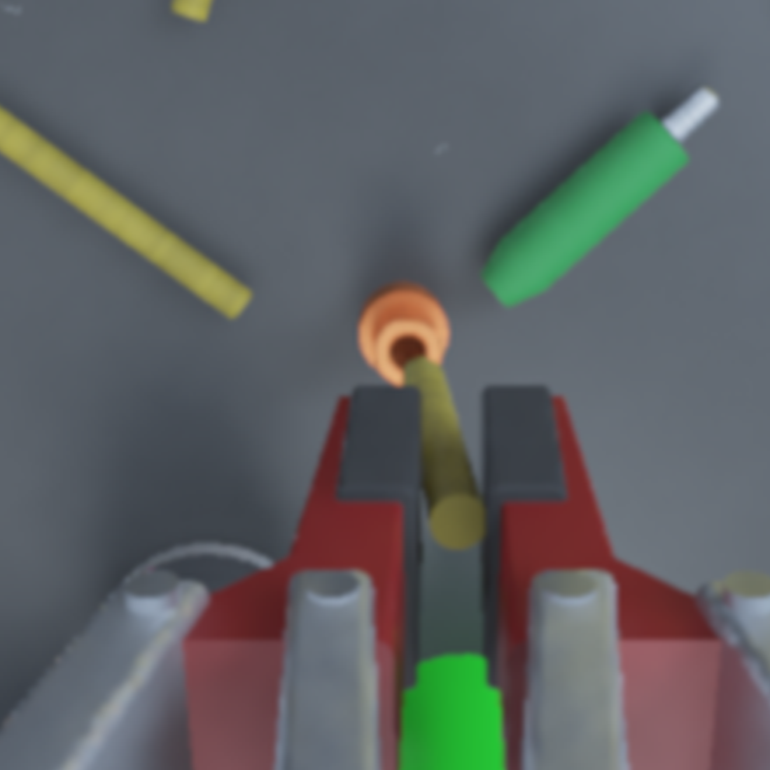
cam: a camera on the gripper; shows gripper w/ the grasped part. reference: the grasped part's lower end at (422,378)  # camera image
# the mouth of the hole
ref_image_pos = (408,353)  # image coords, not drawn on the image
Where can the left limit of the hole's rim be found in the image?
(388,353)
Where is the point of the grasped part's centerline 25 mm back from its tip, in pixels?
(435,429)
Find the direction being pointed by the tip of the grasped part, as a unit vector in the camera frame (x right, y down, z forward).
[-0.08, -0.27, 0.96]
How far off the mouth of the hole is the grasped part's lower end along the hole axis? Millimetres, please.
Unclear from nearly end-on: probably 22 to 48 mm. A look from the side would settle it.
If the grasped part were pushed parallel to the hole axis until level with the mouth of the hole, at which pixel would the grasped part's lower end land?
(407,315)
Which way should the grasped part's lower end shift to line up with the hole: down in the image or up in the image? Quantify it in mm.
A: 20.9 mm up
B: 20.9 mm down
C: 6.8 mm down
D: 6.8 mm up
C
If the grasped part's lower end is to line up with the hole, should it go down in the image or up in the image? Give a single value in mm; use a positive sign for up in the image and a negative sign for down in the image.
-6.8
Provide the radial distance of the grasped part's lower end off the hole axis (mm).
6.8
